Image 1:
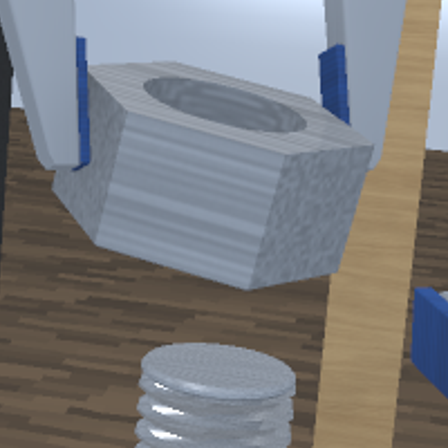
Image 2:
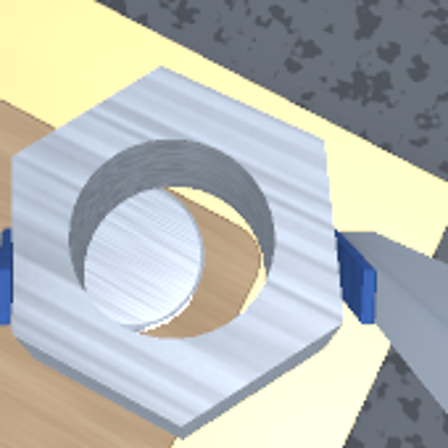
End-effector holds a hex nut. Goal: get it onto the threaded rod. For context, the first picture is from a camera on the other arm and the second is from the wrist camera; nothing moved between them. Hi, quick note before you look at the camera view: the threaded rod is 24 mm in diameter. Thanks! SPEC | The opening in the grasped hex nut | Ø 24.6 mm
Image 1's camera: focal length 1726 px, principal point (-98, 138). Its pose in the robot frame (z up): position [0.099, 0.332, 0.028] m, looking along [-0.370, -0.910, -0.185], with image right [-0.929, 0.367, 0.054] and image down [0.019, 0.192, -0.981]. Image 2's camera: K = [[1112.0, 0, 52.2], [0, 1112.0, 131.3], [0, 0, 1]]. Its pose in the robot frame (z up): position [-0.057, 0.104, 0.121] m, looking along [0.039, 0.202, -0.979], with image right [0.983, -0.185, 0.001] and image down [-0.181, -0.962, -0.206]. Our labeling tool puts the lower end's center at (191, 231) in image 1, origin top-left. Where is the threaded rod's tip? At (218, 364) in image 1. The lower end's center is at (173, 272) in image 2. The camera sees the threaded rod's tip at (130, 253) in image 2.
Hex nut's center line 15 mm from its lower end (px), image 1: (215, 138)
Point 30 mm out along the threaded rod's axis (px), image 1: (236, 170)
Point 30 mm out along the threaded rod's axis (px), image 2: (146, 230)
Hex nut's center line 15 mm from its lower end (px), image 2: (171, 246)
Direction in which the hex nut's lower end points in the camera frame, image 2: [0.12, 0.34, 0.93]
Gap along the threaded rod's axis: 19.6 mm
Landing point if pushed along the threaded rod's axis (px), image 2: (159, 283)
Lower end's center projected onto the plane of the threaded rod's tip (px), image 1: (180, 355)
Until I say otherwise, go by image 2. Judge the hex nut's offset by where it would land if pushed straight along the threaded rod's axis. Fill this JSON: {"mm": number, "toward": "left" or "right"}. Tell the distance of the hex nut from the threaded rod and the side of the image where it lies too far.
{"mm": 4.4, "toward": "right"}
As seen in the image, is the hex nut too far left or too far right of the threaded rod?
Too far right
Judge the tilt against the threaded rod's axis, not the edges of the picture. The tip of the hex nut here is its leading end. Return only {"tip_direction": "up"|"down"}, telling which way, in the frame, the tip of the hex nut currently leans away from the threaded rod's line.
{"tip_direction": "down"}
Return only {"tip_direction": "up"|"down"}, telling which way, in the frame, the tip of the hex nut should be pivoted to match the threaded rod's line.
{"tip_direction": "up"}
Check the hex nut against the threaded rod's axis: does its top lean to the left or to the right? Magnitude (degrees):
6.7° left
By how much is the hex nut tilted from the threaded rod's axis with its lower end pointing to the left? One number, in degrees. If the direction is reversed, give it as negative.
-6.7
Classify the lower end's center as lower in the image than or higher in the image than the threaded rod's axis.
Lower
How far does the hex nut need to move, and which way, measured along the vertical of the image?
4.6 mm toward the top
